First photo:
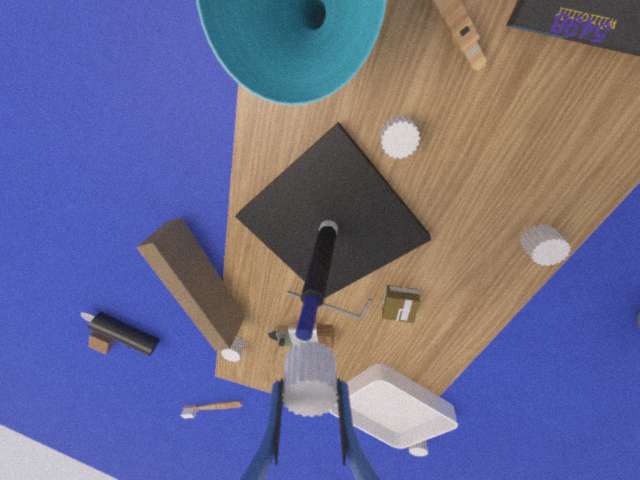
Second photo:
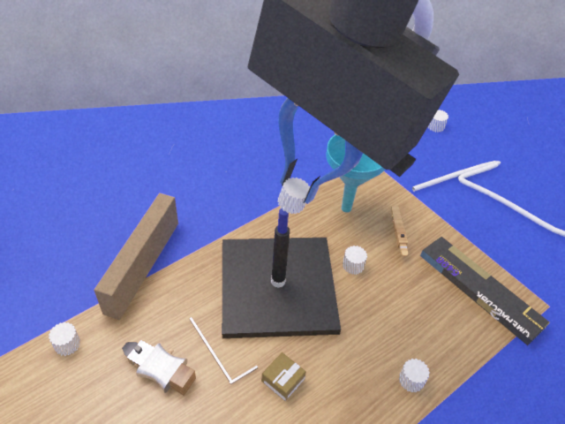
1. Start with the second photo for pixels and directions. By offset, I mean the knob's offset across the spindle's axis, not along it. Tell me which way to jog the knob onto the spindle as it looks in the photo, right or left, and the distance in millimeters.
Left, 5.3 millimeters
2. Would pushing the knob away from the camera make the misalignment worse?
No
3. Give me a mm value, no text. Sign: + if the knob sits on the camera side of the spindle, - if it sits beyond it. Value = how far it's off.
2.3
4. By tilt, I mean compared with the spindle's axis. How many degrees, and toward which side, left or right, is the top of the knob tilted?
11 degrees, right
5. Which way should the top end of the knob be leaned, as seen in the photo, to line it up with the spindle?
Left
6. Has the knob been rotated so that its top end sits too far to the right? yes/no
yes
